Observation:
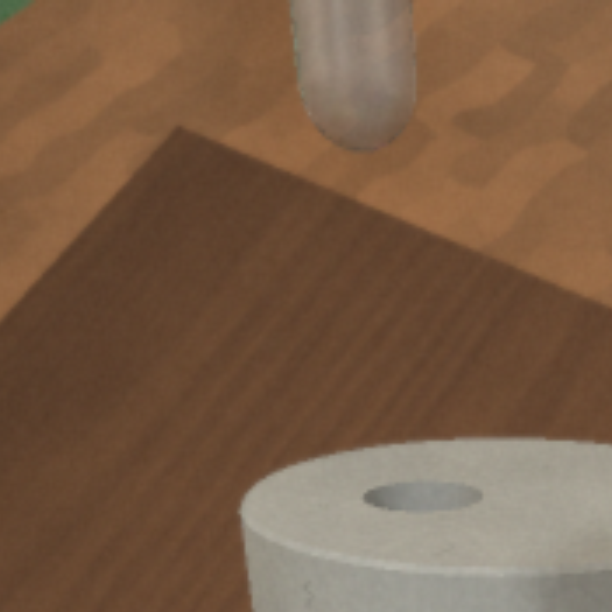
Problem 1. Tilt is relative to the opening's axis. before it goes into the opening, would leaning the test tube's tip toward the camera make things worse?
yes
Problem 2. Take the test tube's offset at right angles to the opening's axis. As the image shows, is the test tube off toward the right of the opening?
No
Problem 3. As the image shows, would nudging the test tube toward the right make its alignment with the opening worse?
No
